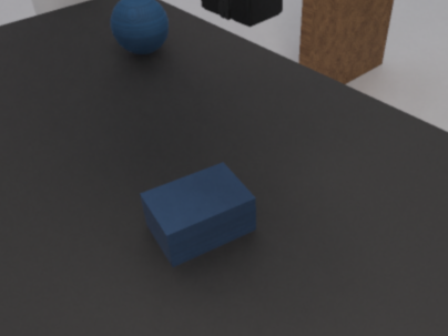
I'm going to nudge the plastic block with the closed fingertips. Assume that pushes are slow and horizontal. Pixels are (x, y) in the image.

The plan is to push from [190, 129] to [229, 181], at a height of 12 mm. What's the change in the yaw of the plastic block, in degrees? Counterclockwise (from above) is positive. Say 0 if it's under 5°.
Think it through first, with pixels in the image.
In the image, it goes mostly down.
The center of mass is at [199, 212].
The push's line passes right of the center of mass.
Pushing down, right of the center of mass, turns it clockwise.
Answer: -30
